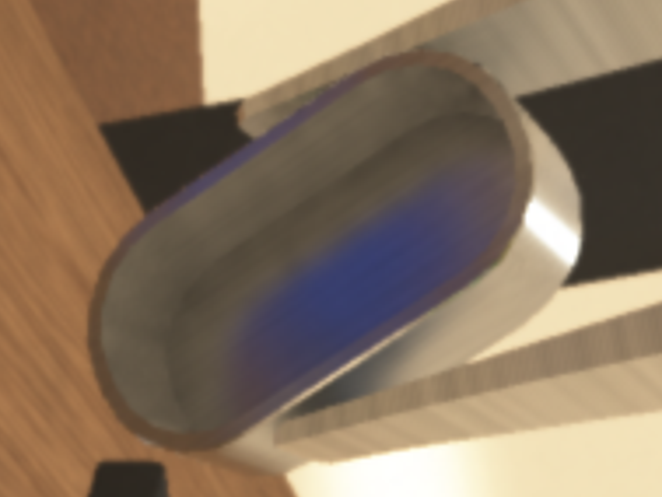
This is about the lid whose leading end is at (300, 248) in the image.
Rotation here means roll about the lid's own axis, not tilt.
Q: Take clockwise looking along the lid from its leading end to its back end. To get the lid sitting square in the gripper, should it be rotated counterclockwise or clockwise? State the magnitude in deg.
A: 18° clockwise
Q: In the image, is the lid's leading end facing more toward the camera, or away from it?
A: Toward
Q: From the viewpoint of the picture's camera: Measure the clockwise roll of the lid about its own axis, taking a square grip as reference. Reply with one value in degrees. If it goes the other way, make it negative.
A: -18
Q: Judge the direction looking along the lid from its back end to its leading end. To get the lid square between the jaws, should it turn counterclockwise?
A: Yes
